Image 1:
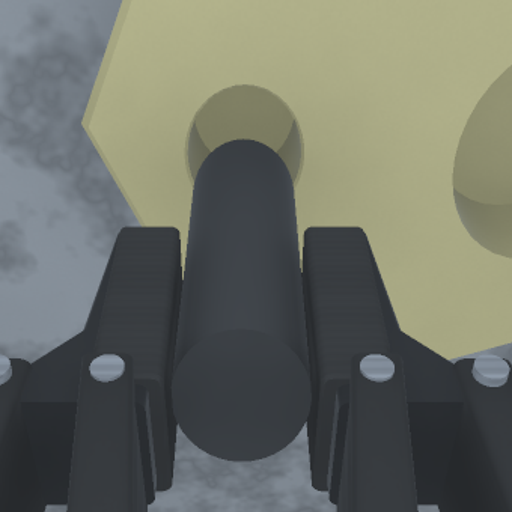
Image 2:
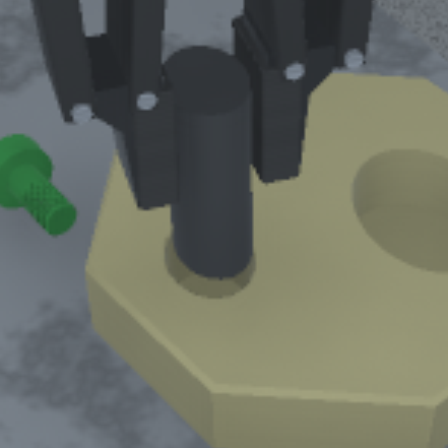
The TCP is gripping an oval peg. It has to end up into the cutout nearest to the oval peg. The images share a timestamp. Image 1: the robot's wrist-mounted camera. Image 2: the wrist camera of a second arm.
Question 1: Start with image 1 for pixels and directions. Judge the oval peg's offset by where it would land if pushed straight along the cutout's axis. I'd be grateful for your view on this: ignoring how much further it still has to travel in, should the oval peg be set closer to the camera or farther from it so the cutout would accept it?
closer
